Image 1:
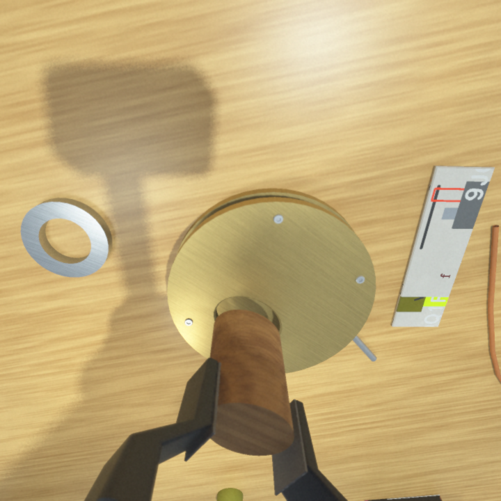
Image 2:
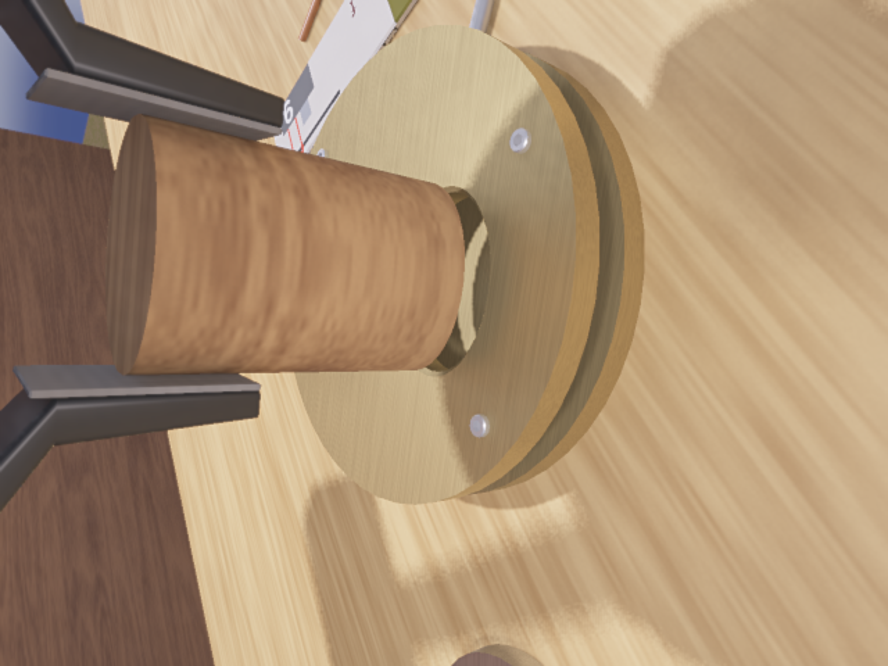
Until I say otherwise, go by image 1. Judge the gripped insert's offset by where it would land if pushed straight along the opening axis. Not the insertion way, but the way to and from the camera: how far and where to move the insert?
1.6 mm closer to the camera
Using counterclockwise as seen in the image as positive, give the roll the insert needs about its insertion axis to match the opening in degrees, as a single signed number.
-2
